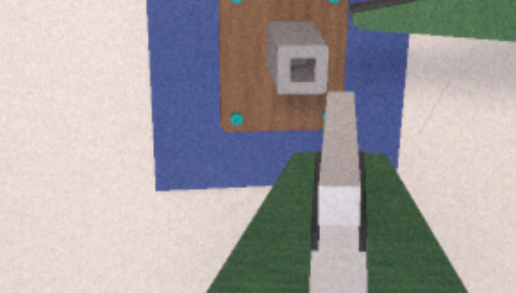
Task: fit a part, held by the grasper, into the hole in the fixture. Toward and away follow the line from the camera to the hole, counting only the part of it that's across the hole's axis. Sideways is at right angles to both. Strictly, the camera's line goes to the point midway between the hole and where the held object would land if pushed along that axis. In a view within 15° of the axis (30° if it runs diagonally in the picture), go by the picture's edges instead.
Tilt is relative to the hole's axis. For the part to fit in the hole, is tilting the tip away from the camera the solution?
No
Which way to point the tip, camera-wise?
Toward the camera.
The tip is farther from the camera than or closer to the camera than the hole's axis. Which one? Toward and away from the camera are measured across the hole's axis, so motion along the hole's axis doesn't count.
Farther
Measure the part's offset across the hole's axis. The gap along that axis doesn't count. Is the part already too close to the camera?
No
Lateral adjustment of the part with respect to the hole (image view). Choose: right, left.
Left
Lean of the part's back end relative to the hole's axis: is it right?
No
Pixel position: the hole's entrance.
(302, 70)
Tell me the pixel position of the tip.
(340, 105)
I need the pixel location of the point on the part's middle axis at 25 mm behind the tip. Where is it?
(340, 127)
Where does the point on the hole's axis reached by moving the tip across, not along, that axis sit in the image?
(313, 93)
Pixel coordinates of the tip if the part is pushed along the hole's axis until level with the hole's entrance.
(327, 81)
